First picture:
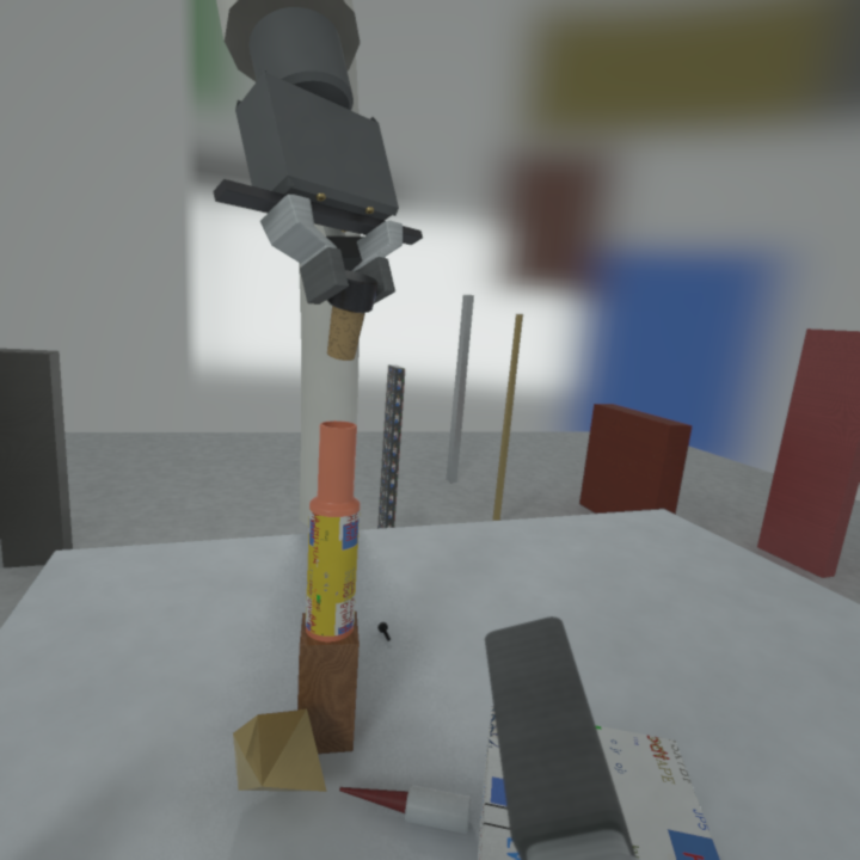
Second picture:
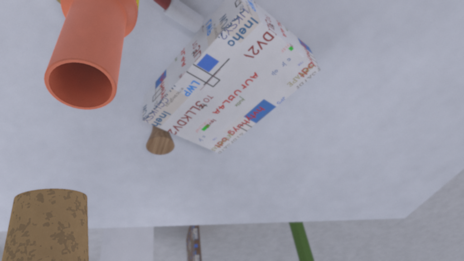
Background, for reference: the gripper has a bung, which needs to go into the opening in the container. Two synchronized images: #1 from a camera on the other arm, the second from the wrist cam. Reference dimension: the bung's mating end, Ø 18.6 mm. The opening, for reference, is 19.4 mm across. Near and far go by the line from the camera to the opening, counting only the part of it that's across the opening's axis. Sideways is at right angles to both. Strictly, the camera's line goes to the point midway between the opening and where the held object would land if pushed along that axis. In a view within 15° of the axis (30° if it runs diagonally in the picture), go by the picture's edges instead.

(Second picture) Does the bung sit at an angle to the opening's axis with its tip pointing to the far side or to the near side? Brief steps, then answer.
If it were straight, the bung would be seen about 60° from end-on
It's seen about 73° from end-on
Its back end leans 73 - 60 = 13° to the far side, so its tip points to the near side
=> Near side
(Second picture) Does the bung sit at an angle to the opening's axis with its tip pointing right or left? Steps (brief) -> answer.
Tip at (52, 198)
10 mm back along its center line: (48, 239)
If it were straight, that would be at (42, 236)
The difference has a component of 6.8 px right
At about 4.76 px/mm, that's 6.8 / 4.76 = 1.4 mm
Its back end leans asin(1.4 / 10) = 8° that way, so its tip points left
=> Left
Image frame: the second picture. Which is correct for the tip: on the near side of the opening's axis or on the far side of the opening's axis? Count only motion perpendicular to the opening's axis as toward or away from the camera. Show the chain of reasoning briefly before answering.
The second picture: tip at (52, 198), opening at (81, 86)
The first picture: tip at (340, 355), opening at (338, 424)
Let g be the gap along the axis, d the offset away from the second picture's camera, and s the offset to the right in the second picture
s ≈ -0.3 mm
In the second picture it looks 29.2 mm out along the axis: 0.67 g + 0.74 d = 29.2
In the first picture it looks 40.0 mm out along the axis: 0.98 g - 0.21 d - 0.02 s = 40.0
Solving: g = 41.3 mm, d = 2.1 mm
=> Far side
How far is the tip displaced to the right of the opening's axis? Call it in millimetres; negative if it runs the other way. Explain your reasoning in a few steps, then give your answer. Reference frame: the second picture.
Tip at (52, 198), opening at (81, 86)
Gap along the axis ≈ 41.4 mm
Pushed straight in, it lands at (79, 90)
Its miss has a component of 0.9 px left
Scale that way ≈ 3.33 px/mm
Offset = 0.9 / 3.33 = 0.3 mm
=> -0.3
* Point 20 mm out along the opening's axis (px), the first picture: (340, 391)
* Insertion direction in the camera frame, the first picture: [-0.08, 0.97, 0.21]
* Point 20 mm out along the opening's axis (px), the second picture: (70, 131)
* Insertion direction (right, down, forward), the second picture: [-0.14, -0.74, 0.66]
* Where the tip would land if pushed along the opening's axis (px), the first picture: (337, 425)
